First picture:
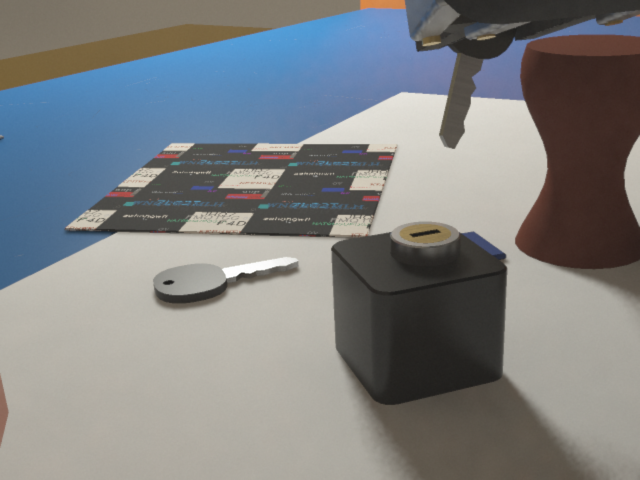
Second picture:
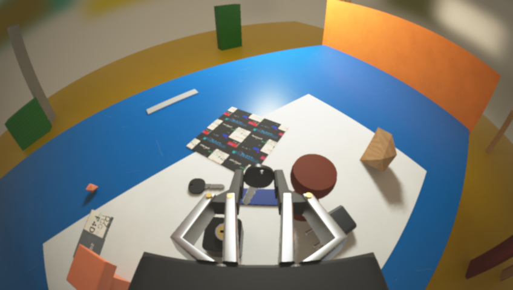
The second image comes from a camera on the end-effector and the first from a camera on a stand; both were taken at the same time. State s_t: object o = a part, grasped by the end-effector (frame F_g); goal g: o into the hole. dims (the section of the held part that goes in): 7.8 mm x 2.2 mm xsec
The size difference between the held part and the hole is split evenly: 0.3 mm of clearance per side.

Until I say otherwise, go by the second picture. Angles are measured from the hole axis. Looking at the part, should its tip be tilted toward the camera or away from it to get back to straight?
away
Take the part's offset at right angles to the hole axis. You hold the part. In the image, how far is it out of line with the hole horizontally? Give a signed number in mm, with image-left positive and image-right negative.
-27.1 mm
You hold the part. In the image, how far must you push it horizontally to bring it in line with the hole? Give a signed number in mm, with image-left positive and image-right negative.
+27.1 mm
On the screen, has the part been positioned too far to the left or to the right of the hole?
It has been positioned too far to the right.
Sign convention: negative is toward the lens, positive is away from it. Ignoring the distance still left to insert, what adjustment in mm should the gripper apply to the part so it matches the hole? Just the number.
-17.3
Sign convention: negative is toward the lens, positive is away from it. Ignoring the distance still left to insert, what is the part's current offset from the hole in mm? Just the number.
17.3
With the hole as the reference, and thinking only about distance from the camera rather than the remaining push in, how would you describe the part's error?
Further from the camera than the target
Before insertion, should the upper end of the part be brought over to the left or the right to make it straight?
left
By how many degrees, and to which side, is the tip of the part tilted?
21° to the left
